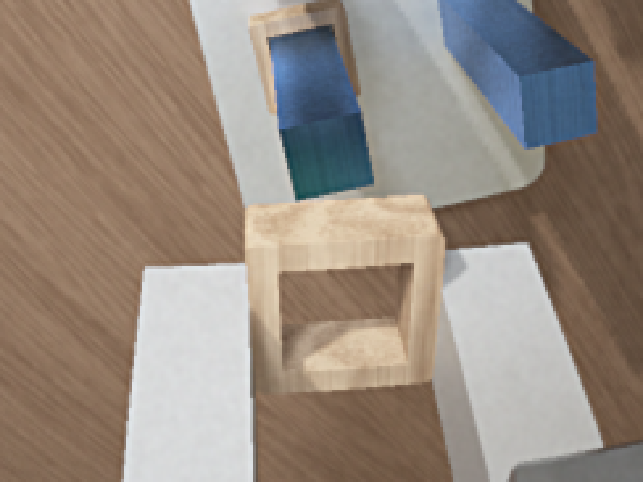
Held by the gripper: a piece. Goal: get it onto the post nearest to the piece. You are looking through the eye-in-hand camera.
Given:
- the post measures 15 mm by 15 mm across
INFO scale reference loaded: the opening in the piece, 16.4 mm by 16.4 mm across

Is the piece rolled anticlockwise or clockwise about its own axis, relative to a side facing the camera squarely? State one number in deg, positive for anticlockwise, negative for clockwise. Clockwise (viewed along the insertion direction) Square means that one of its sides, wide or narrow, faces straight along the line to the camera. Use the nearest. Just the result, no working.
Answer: -8
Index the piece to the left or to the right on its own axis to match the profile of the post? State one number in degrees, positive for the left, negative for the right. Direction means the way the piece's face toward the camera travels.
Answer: 10
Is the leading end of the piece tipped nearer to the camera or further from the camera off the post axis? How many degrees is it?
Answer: 0°
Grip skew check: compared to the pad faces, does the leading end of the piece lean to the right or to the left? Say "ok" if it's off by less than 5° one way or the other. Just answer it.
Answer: ok
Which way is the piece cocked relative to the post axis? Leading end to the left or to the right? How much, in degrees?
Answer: 0°
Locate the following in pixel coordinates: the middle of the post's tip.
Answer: (327, 157)
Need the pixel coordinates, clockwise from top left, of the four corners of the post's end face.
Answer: (278, 129), (361, 111), (374, 184), (295, 201)
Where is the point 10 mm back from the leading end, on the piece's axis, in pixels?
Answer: (345, 319)
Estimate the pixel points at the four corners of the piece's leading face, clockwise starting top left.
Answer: (244, 204), (428, 192), (418, 334), (254, 346)
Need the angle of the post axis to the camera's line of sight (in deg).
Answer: 27
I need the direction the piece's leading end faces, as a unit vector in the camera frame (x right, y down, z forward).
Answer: [-0.04, -0.37, 0.93]
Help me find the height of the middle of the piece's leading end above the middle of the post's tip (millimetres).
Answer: 37
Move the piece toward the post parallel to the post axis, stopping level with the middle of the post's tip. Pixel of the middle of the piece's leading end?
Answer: (315, 156)
